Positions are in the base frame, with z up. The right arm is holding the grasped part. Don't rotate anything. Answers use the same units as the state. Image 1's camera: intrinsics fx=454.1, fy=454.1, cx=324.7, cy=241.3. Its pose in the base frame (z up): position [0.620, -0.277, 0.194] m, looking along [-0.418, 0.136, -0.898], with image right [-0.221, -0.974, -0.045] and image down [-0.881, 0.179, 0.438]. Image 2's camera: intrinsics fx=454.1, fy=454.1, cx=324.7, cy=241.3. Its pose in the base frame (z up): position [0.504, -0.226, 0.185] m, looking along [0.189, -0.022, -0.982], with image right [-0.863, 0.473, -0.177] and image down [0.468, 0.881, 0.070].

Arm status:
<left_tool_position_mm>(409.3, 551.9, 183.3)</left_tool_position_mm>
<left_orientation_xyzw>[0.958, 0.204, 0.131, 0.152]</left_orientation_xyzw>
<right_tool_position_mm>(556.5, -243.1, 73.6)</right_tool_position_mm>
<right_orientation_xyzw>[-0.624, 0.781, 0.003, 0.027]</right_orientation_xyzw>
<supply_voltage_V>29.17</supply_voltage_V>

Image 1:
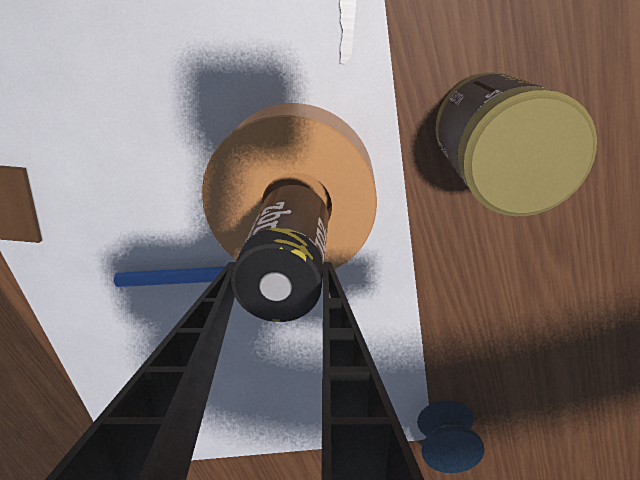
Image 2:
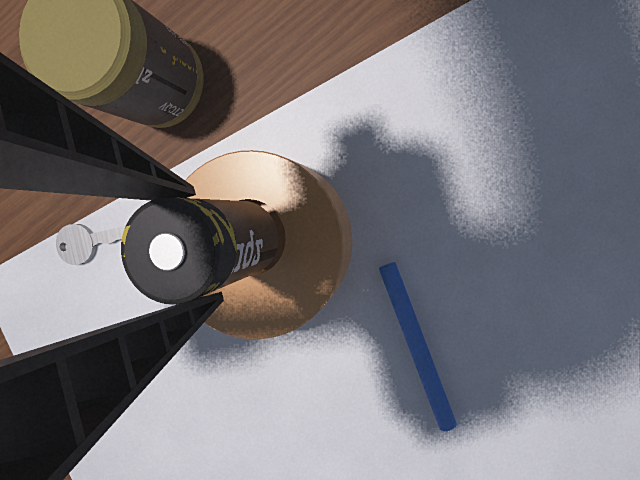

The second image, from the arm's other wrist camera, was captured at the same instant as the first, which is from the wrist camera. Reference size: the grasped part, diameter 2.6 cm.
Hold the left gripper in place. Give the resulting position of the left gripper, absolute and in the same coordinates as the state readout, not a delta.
(409.3, 551.9, 183.3)
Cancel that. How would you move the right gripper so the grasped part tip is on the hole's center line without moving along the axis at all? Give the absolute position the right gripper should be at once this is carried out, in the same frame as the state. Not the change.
(557.4, -243.3, 73.6)
